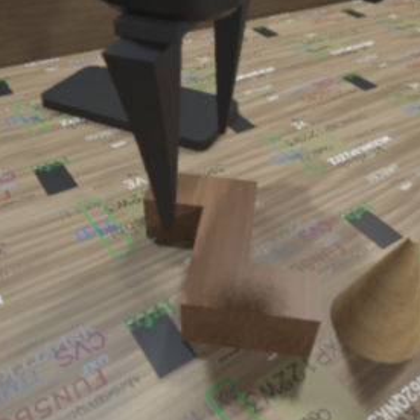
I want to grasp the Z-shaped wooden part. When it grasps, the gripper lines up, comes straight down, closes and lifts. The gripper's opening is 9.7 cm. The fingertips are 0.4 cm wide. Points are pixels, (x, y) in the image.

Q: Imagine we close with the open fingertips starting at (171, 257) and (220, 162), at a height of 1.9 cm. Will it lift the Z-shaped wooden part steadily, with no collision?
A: Yes
